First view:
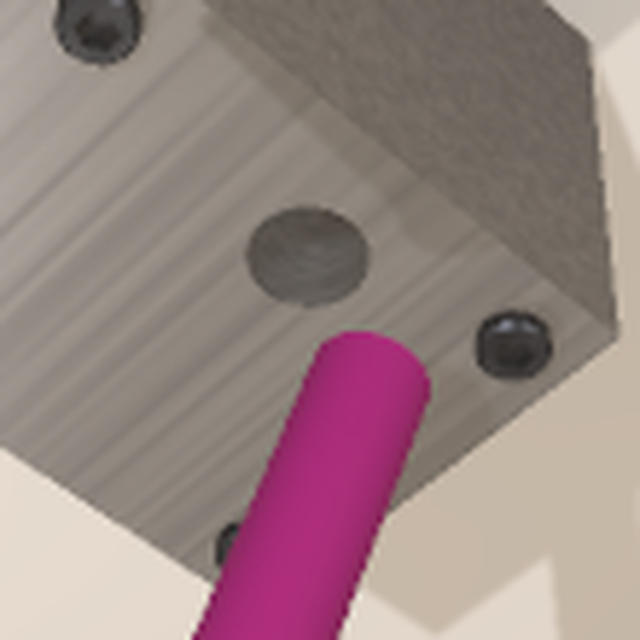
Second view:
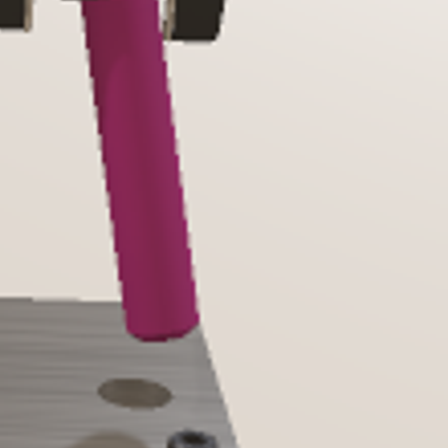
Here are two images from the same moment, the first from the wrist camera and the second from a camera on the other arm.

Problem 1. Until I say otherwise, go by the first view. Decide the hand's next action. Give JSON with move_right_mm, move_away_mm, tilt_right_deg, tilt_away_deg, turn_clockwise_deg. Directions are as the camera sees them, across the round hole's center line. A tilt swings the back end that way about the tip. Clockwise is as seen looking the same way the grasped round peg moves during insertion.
{"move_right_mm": -4.9, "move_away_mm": -1.9, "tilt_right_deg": 15, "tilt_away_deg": -3, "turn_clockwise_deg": 0}
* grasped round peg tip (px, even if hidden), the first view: (376, 367)
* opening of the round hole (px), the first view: (308, 258)
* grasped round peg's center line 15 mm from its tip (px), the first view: (314, 519)
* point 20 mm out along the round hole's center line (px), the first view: (301, 445)
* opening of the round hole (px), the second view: (135, 393)
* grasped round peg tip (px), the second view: (164, 334)
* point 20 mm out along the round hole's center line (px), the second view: (152, 234)
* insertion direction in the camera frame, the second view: [-0.04, 0.89, 0.45]
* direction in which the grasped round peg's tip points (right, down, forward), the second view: [0.17, 0.94, 0.29]
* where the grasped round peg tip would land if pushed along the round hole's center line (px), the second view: (155, 411)
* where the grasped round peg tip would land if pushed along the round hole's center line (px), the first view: (376, 280)
